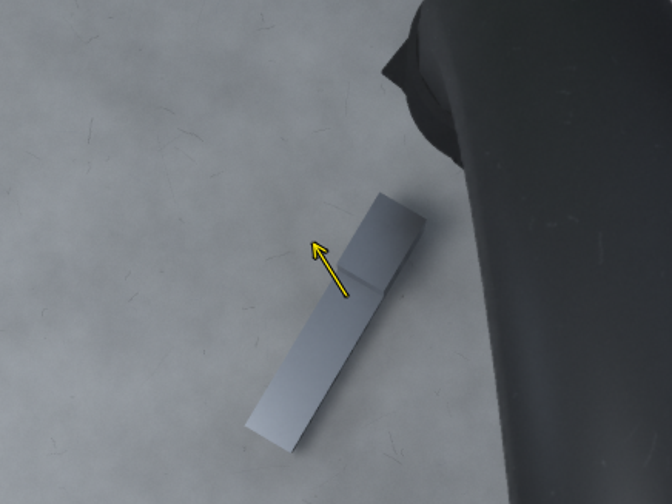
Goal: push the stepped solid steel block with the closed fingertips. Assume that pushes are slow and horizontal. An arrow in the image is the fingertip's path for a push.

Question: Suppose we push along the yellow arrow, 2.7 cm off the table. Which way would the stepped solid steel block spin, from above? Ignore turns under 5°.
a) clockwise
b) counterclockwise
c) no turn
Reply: c
